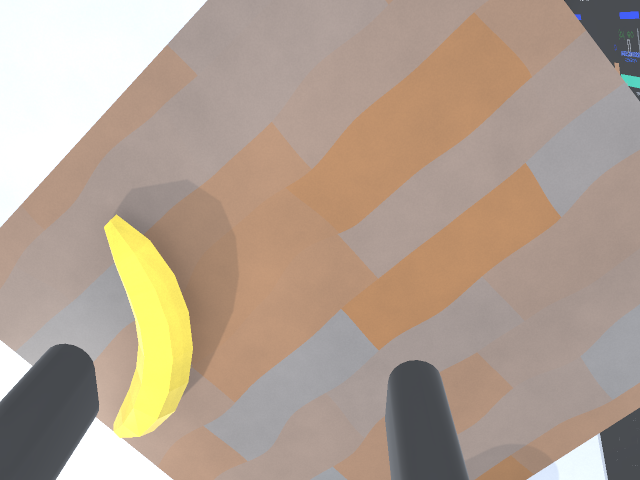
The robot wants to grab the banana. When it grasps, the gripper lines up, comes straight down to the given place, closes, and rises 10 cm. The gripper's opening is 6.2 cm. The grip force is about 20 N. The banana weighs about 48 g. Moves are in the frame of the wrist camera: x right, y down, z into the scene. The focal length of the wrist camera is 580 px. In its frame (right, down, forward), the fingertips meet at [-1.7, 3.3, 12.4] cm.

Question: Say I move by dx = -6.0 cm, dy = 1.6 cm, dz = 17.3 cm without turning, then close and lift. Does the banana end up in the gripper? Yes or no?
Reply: Yes

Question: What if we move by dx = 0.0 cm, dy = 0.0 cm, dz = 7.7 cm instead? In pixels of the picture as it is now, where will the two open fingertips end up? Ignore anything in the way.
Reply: [182, 330] and [360, 338]
